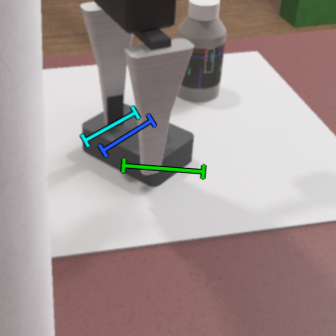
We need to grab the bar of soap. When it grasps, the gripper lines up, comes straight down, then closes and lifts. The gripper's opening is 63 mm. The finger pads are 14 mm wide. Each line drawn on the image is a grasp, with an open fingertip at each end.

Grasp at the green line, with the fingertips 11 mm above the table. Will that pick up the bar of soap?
No.
